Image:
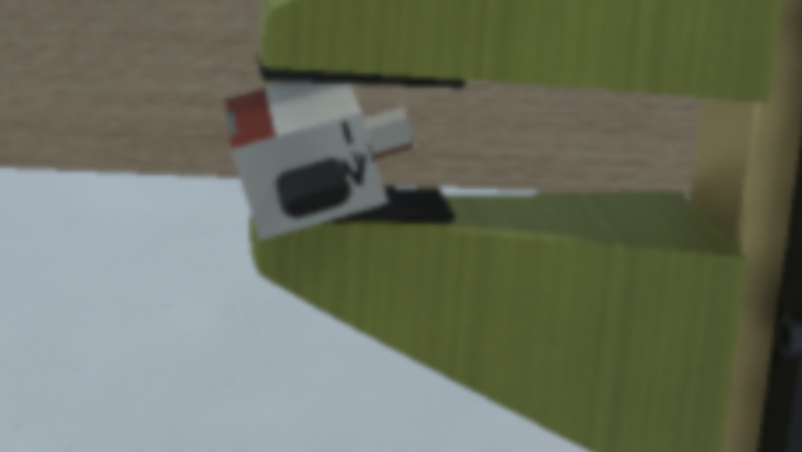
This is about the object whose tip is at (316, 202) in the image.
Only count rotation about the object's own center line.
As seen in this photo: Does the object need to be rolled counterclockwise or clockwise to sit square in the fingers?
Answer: Clockwise
